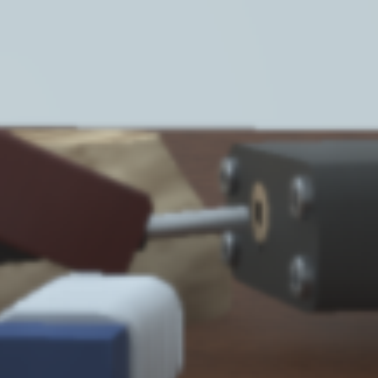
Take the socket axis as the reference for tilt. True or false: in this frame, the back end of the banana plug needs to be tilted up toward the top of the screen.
True

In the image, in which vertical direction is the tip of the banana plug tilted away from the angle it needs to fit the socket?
Up
